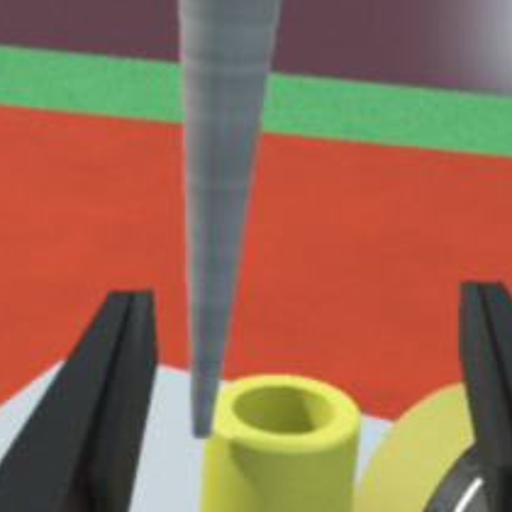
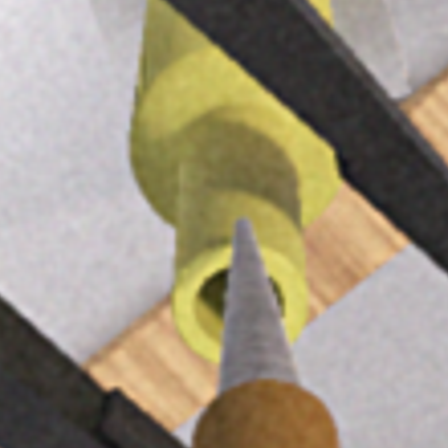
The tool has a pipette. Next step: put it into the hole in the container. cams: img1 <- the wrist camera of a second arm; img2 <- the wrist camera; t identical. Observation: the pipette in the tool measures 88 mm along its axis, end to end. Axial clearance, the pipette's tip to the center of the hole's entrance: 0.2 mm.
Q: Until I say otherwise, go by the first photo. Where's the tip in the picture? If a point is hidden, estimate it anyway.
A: [201, 434]
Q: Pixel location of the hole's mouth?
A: [283, 409]
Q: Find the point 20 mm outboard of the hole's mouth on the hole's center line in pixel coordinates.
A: [300, 209]
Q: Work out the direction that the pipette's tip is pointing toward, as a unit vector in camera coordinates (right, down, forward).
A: [-0.08, 0.97, 0.24]
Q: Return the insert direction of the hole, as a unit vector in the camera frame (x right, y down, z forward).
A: [-0.08, 0.95, 0.29]
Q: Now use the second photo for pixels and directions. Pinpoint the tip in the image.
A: [243, 225]
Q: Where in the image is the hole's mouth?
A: [239, 307]
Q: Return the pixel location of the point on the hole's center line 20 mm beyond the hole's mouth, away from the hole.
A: [239, 391]
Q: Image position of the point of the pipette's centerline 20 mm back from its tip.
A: [251, 310]
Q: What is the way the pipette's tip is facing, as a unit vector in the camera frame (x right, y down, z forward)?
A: [-0.08, -0.44, 0.90]
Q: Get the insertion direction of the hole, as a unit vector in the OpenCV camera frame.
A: [-0.04, -0.41, 0.91]
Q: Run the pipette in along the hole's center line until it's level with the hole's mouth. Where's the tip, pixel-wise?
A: [243, 224]
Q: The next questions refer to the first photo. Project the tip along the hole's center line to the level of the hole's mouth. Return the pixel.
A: [201, 436]
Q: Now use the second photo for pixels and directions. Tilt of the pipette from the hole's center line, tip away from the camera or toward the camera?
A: toward
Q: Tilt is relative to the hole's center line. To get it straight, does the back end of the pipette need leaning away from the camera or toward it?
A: Toward the camera
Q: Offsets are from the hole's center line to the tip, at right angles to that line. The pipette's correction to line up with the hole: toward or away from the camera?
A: Away
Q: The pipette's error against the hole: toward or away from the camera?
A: Toward
